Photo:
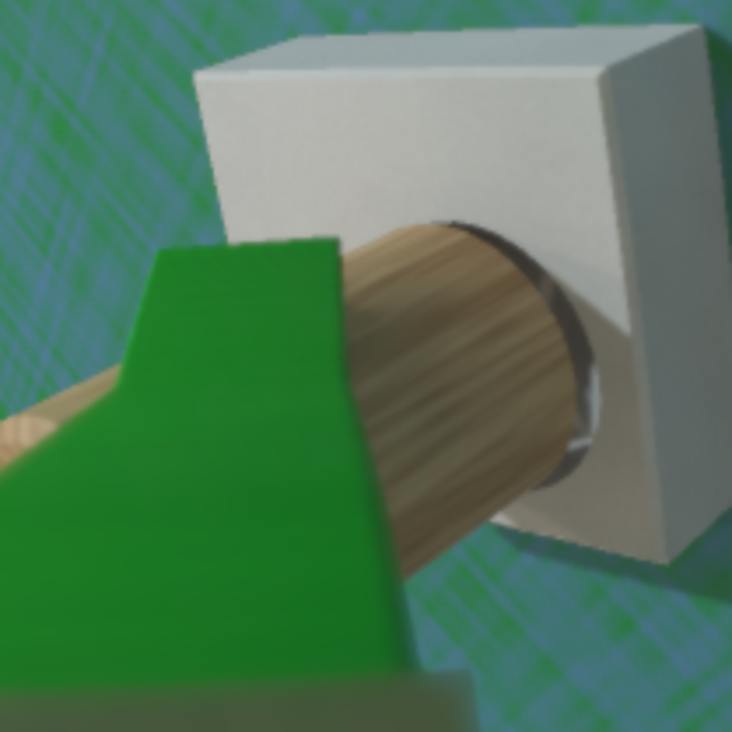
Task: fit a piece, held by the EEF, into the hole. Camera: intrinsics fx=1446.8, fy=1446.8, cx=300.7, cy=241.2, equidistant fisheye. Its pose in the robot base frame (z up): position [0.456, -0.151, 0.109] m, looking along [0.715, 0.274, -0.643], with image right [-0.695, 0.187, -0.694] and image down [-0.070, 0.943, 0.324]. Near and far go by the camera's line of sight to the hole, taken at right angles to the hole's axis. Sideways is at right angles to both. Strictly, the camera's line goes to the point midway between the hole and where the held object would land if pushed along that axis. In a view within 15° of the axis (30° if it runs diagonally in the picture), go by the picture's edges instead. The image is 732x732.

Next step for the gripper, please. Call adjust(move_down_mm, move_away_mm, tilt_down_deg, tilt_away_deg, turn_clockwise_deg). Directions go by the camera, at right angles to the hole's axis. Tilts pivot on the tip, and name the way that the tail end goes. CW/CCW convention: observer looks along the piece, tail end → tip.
adjust(1.0, -0.2, 0, 0, 0)

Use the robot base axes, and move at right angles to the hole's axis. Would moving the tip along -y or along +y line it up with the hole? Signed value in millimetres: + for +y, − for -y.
1

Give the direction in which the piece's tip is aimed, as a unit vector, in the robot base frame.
[0.00, 0.00, -1.00]

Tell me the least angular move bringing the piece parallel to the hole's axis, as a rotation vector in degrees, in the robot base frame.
[0, 0, 0]

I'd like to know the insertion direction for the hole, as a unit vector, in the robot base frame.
[0.00, 0.00, -1.00]

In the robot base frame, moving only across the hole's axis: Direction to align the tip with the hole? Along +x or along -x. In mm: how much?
1 mm -x

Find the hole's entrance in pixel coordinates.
x=478, y=360

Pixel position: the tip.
x=465, y=356

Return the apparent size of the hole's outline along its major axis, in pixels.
291

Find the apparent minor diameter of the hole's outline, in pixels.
202

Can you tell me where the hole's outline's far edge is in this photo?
x=397, y=409

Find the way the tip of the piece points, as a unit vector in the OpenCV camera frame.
[0.69, -0.32, 0.64]

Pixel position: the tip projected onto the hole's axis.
x=472, y=364

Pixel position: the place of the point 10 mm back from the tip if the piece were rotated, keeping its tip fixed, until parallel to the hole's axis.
x=404, y=393

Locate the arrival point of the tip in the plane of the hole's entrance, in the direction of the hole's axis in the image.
x=471, y=352
